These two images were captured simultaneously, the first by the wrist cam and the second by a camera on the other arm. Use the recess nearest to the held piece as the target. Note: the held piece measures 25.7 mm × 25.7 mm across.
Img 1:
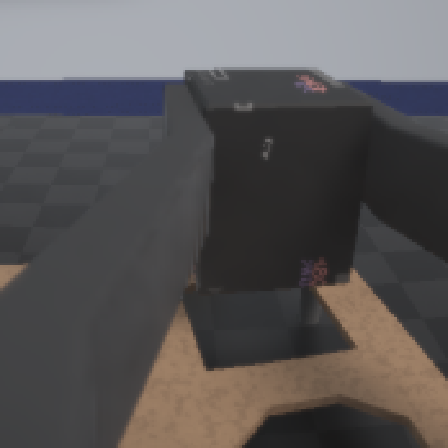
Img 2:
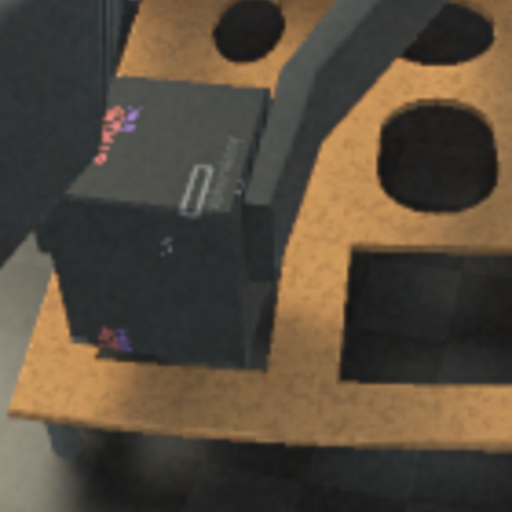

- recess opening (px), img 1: (261, 316)
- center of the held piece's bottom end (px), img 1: (258, 254)
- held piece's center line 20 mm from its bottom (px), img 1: (267, 150)
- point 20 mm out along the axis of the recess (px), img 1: (272, 216)
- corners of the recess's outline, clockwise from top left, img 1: (176, 285), (304, 272), (358, 348), (205, 370)
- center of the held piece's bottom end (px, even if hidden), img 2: (179, 292)
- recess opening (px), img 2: (193, 301)
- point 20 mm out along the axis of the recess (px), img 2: (182, 214)
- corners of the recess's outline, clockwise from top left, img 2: (128, 237), (285, 245), (267, 372), (94, 359)
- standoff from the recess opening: 9 mm
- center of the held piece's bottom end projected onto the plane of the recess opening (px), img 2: (184, 331)
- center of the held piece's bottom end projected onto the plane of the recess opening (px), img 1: (254, 297)
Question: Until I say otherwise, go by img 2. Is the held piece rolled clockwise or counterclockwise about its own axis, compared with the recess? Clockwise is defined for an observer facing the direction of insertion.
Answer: clockwise
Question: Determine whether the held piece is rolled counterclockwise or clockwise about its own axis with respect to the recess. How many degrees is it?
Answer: clockwise, 4°
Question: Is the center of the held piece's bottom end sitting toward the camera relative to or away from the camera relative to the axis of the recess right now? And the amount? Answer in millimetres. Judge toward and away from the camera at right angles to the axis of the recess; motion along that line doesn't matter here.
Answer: toward, 6 mm
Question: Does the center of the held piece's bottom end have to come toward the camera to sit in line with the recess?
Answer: no
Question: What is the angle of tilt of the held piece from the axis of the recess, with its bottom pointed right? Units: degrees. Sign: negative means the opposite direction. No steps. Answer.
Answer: 0
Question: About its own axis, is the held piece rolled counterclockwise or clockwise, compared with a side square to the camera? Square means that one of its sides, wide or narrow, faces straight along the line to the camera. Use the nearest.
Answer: clockwise
